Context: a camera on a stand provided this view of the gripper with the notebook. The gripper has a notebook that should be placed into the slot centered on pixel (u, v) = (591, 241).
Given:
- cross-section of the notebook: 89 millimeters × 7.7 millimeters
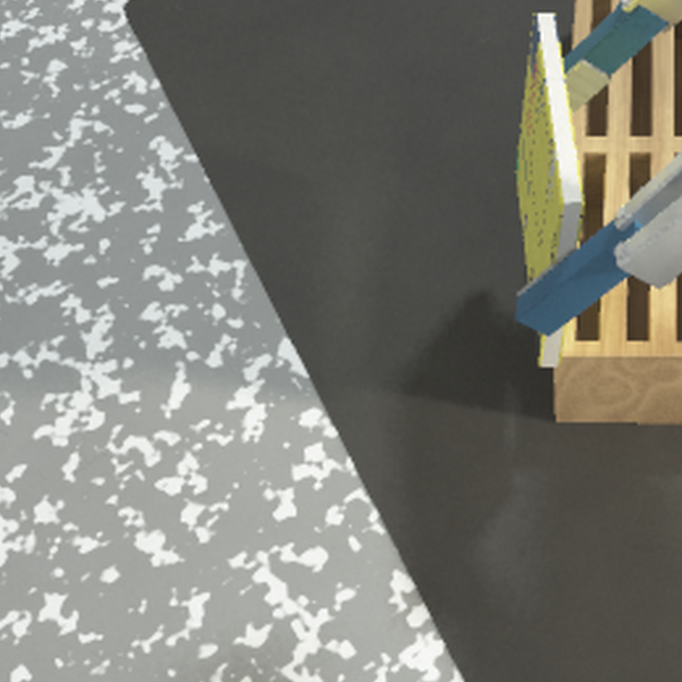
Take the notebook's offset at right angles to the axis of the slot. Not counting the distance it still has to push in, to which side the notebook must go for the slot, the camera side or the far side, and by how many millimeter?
To the far side, 13 mm.
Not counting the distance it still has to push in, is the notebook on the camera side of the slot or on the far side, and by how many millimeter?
On the camera side, 13 mm.
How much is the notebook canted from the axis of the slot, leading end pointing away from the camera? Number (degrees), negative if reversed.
0.9
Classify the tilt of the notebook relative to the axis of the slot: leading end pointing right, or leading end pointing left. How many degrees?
6.7° left
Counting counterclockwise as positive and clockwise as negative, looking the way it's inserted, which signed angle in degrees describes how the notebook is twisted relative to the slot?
9.0°
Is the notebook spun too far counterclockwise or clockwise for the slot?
Counterclockwise
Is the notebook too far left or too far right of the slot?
left
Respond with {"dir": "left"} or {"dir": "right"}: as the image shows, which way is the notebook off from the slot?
{"dir": "left"}
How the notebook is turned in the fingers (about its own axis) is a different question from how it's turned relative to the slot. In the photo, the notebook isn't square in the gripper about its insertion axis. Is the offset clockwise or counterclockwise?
Counterclockwise
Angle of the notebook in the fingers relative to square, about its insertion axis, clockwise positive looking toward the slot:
-9.0°
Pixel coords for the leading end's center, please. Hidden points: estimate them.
(536,265)
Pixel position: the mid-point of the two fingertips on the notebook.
(541,202)
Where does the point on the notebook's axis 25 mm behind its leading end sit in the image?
(542,219)
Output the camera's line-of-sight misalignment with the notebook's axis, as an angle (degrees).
39.7
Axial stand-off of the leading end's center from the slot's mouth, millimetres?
3 mm
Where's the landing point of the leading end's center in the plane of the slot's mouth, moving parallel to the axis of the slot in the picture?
(536,271)
